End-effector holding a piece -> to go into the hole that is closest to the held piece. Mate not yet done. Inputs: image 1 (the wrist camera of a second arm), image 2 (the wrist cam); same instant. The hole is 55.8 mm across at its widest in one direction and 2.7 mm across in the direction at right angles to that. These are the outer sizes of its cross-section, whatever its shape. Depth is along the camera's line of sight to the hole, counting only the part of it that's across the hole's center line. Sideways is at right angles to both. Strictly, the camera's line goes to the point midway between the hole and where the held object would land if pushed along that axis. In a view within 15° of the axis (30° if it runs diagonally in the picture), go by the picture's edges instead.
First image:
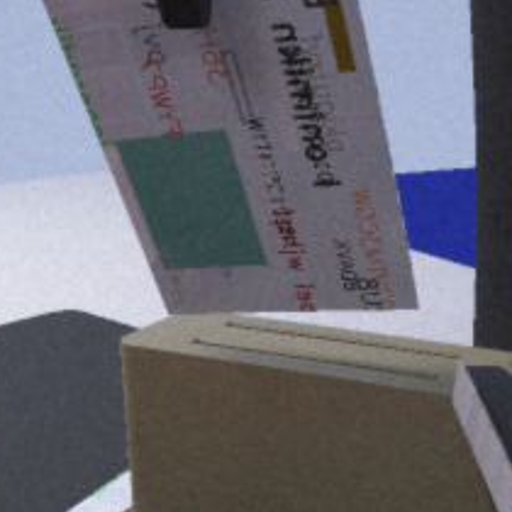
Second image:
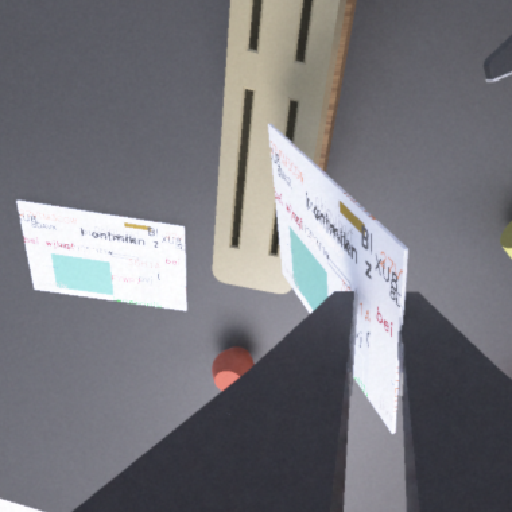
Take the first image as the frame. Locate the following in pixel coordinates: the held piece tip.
x=289, y=311

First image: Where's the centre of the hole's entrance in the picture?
x=309, y=356

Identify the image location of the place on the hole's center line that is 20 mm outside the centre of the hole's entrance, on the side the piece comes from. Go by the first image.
x=308, y=262

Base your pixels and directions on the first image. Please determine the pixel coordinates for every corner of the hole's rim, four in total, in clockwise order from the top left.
x=192, y=341, x=198, y=338, x=438, y=374, x=433, y=378

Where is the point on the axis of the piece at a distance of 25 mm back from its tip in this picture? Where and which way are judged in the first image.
x=260, y=214

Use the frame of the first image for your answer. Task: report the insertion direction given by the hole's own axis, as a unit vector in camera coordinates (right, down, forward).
[0.04, 0.93, 0.37]

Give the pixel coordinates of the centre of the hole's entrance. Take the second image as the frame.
x=282, y=183

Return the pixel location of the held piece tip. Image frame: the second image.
x=277, y=204

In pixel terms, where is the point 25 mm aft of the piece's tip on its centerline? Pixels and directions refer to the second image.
x=303, y=236

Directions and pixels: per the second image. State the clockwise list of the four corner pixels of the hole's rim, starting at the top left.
x=289, y=100, x=298, y=102, x=276, y=255, x=269, y=253

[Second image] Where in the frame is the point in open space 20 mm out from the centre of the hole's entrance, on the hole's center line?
x=273, y=203

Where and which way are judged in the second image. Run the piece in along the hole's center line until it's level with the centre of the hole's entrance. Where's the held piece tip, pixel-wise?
x=281, y=195

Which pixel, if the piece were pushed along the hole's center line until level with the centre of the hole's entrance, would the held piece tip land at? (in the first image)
x=290, y=354

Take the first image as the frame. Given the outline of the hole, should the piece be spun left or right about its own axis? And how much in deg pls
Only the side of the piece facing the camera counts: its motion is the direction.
12.5° left

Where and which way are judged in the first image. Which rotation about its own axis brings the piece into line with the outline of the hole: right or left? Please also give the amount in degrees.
12.5° left

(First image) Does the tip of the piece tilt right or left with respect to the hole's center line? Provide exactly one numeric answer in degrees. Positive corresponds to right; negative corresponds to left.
11.5

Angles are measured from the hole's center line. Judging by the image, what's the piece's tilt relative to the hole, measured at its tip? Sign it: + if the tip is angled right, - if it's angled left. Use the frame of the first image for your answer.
11.5°

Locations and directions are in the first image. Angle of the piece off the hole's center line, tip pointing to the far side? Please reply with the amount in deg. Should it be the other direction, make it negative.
25.4

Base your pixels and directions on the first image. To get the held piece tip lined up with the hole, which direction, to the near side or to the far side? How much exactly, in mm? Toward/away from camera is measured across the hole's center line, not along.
1.9 mm to the near side

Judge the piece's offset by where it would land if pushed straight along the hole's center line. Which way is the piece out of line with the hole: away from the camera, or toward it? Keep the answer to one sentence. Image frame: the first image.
It is out of line away from the camera.

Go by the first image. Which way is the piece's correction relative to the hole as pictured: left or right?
Right
